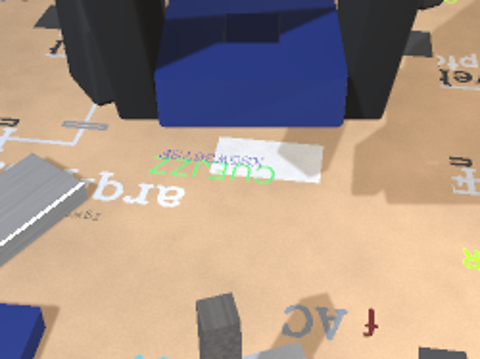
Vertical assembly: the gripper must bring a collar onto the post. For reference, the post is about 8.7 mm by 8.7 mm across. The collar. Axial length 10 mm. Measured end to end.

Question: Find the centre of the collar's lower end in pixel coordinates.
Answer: (251, 73)
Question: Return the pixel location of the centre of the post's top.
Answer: (218, 311)
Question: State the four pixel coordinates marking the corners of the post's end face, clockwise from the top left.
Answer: (195, 300), (231, 292), (241, 322), (203, 331)
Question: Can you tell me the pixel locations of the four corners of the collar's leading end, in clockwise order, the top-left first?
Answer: (174, 27), (328, 28), (344, 129), (158, 128)
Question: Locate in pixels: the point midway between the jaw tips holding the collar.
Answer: (251, 76)
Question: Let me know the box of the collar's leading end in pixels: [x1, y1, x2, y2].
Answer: [158, 27, 344, 129]
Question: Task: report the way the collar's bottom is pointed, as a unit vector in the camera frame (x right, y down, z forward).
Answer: [-0.02, 0.81, 0.59]
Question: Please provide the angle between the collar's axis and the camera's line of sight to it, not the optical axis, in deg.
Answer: 54
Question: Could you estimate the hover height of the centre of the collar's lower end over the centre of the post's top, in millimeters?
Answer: 65.9
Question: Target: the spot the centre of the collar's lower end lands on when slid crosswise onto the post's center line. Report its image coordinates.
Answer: (206, 73)
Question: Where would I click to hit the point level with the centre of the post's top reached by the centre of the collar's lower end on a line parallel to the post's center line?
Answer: (253, 311)
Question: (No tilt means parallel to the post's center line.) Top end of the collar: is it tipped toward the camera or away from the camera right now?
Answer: toward
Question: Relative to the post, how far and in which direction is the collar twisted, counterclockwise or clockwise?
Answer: It's twisted 15° clockwise.
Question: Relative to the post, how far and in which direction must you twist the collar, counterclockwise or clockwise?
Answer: Twist it 15° counterclockwise.
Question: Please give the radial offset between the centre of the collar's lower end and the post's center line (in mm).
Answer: 8.0
